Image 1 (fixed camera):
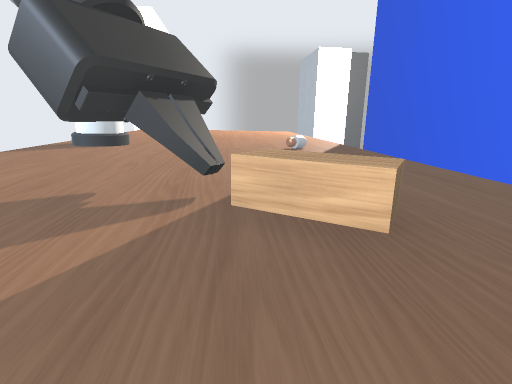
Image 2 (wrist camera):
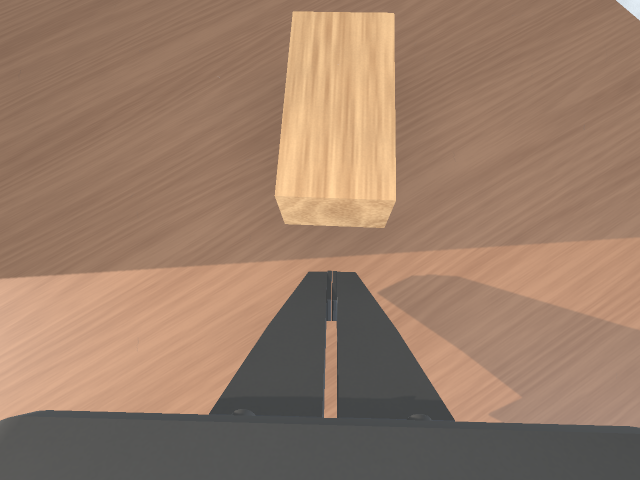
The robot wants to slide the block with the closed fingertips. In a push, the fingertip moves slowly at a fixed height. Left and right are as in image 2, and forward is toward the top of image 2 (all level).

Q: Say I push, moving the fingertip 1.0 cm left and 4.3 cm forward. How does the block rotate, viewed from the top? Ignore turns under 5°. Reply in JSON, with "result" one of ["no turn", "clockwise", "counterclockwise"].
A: {"result": "clockwise"}

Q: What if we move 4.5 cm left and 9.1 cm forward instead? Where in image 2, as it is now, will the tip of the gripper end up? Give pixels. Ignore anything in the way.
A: (233, 87)

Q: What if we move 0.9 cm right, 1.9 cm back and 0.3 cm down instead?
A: (356, 331)

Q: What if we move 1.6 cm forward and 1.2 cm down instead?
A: (331, 248)
